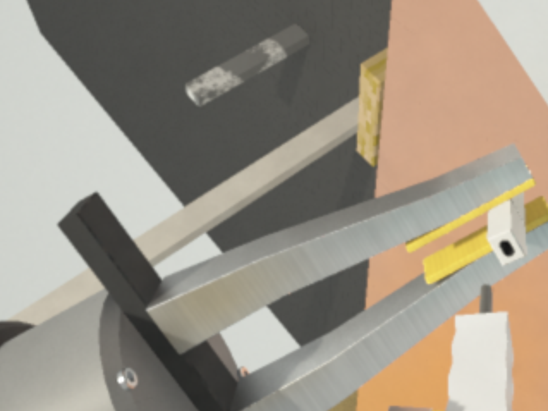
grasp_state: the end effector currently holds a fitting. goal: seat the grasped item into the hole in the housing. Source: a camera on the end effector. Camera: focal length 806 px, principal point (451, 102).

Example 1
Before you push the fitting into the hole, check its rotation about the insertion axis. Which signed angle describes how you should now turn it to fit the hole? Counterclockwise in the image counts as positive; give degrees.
+20°

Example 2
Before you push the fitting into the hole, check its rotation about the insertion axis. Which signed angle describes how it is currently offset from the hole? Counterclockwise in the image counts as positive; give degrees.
-20°

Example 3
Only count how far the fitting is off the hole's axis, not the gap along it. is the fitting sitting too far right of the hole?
no

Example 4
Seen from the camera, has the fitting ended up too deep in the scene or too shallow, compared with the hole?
Too shallow

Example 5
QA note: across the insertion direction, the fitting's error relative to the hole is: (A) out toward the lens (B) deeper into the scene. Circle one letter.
A

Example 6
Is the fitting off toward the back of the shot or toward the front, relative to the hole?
Toward the front
